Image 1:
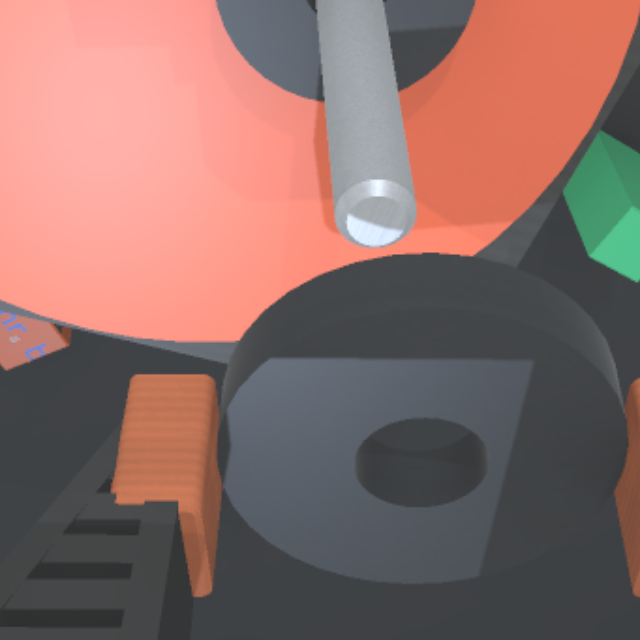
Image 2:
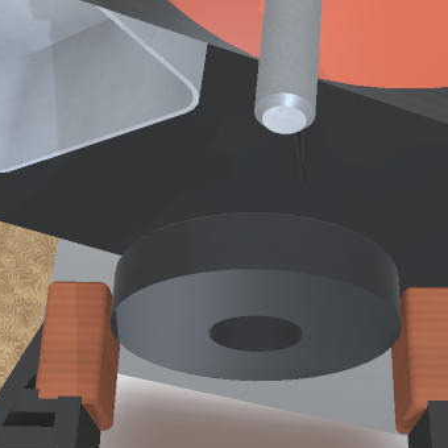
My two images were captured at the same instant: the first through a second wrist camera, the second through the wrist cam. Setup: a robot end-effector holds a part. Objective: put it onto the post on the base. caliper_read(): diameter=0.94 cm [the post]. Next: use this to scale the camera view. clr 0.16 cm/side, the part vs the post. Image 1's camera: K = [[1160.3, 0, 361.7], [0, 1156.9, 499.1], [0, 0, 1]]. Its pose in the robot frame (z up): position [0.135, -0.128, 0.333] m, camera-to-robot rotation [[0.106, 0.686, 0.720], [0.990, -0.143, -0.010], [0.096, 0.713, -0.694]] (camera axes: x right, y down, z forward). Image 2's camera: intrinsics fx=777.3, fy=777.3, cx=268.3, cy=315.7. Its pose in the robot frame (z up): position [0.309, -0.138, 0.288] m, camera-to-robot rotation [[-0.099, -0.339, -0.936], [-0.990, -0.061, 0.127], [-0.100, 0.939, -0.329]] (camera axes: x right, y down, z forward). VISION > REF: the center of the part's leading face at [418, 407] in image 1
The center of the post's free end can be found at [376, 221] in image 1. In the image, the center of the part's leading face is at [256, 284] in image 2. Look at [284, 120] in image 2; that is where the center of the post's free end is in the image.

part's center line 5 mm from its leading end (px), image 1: [420, 445]
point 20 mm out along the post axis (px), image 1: [391, 341]
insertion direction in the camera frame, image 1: [-0.07, -0.76, 0.64]
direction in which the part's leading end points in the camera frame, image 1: [0.00, -0.77, 0.64]
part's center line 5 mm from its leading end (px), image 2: [256, 317]
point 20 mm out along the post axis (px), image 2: [275, 234]
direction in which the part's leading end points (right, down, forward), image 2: [0.01, -0.92, 0.40]
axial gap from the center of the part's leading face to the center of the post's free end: 28.5 mm
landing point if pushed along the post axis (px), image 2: [271, 114]
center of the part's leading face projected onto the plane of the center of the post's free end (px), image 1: [393, 228]
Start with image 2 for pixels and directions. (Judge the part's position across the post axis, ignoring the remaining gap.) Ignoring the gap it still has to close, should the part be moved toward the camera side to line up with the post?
No
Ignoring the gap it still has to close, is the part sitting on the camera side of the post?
Yes
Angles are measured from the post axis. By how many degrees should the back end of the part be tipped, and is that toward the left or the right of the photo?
4°, toward the left.
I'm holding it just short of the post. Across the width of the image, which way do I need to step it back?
To the right.
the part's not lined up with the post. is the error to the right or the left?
to the left
